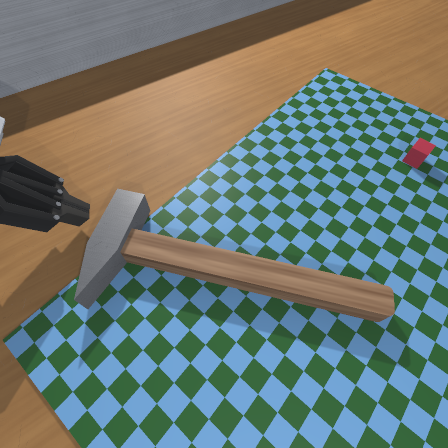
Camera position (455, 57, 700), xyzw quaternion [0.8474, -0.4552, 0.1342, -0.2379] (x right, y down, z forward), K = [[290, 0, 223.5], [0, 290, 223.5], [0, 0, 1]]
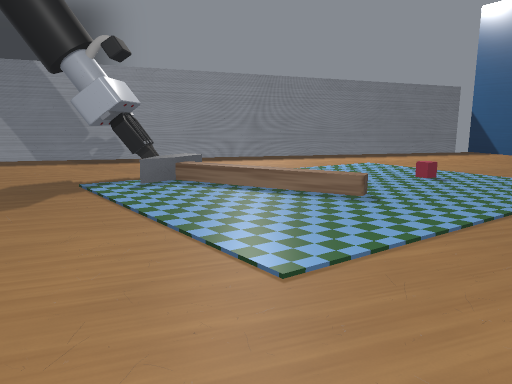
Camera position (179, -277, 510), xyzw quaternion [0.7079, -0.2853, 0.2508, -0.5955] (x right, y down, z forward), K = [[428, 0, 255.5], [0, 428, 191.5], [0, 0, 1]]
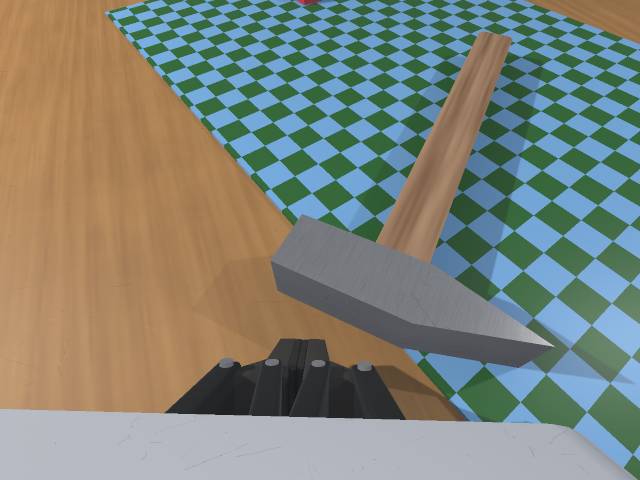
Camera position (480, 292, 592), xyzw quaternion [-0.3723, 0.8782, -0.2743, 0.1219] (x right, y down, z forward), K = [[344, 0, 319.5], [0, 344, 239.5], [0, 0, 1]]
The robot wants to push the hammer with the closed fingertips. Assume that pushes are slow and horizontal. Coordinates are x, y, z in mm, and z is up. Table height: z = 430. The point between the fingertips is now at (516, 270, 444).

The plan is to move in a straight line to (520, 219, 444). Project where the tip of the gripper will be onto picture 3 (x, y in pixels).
(375, 279)

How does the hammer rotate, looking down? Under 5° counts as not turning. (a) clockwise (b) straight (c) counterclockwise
b

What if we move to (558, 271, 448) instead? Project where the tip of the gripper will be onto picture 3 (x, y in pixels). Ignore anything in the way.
(239, 292)

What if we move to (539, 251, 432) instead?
(300, 306)

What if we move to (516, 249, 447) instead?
(336, 324)

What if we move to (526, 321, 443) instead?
(184, 436)

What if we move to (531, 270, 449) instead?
(279, 332)

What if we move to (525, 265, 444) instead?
(297, 337)
